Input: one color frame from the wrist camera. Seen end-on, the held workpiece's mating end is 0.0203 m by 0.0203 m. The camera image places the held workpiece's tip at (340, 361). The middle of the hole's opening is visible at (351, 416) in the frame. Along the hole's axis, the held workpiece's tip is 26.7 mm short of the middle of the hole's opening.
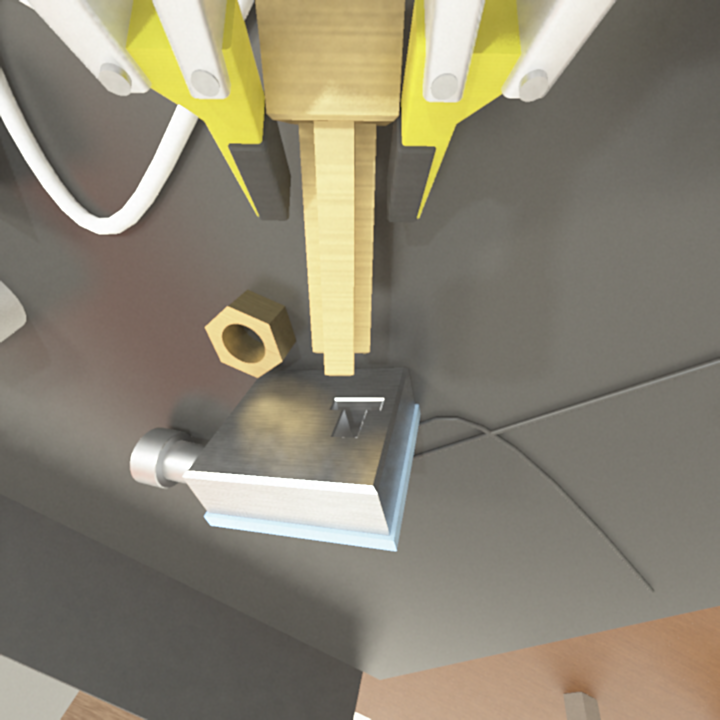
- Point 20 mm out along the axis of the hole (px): (339, 376)
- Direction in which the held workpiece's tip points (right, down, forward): [-0.01, 0.86, 0.52]
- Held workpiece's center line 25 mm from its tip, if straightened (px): (321, 296)
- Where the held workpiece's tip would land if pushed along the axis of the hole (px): (357, 417)
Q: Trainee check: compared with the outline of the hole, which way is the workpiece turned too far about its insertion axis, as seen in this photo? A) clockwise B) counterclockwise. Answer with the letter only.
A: B
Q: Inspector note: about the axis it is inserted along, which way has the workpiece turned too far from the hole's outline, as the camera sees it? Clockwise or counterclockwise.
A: counterclockwise
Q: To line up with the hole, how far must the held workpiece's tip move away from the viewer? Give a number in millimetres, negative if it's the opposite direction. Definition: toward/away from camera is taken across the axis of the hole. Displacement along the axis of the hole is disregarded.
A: 1
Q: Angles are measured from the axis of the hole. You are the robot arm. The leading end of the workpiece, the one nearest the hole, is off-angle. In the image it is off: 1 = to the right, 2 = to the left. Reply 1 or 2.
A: 2
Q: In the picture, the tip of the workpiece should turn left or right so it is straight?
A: right
